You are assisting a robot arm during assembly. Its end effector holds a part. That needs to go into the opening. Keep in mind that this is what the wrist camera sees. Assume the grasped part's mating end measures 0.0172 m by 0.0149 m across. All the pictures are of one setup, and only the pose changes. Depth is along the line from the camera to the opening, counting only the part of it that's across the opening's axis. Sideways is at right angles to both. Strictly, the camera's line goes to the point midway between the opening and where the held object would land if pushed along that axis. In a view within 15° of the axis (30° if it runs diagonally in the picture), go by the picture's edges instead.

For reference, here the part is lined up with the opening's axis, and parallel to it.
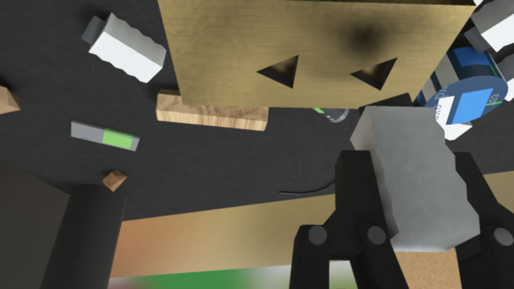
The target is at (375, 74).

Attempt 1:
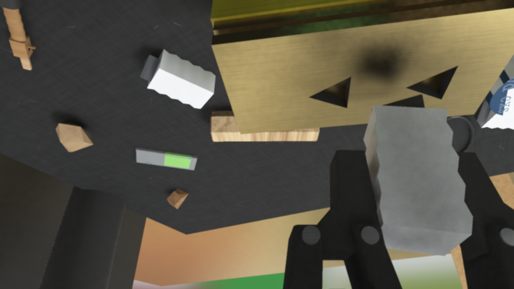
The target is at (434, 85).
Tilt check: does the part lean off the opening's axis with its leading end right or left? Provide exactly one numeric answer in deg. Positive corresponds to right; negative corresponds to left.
7.0
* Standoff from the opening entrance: 10 mm
